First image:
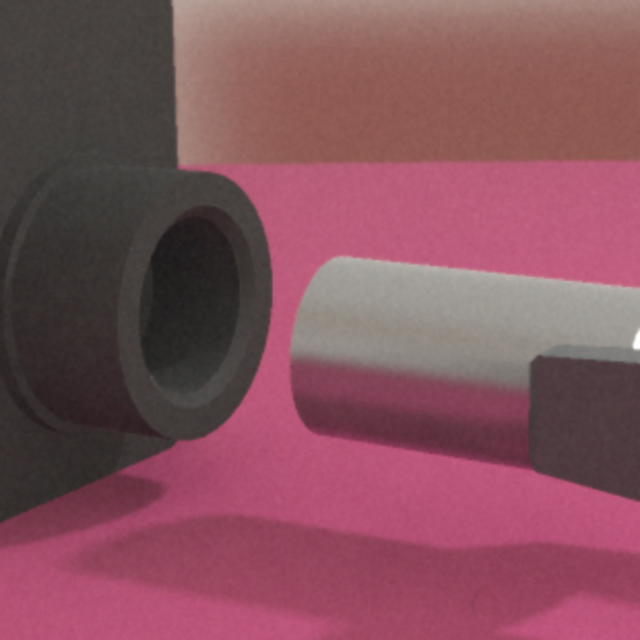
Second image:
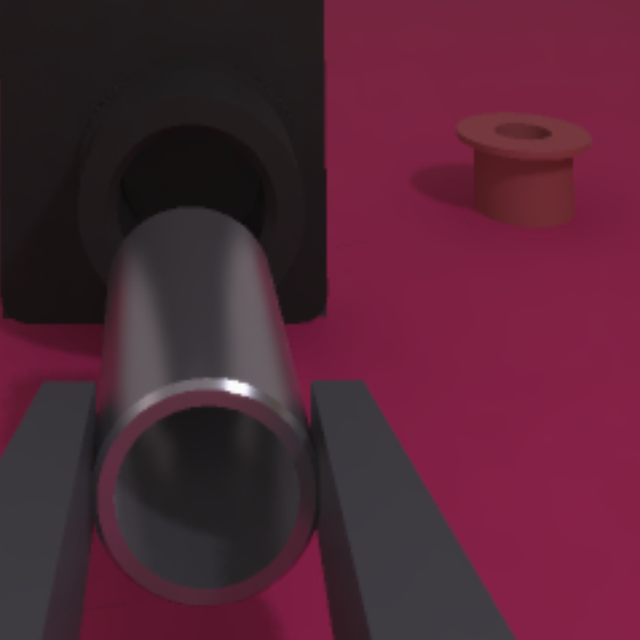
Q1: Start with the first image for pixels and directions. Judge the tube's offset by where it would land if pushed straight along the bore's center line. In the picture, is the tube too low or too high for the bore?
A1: It's too low in the picture.

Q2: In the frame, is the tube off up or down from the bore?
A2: down

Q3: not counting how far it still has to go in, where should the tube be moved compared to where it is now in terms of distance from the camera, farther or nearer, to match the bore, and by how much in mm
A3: nearer, 0.8 mm

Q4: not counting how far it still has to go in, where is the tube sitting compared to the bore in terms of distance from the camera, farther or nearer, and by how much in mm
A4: farther, 0.8 mm

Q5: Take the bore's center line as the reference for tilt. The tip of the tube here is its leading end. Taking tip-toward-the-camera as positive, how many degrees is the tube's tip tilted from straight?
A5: 3 degrees

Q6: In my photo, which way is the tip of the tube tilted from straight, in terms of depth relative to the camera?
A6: Toward the camera
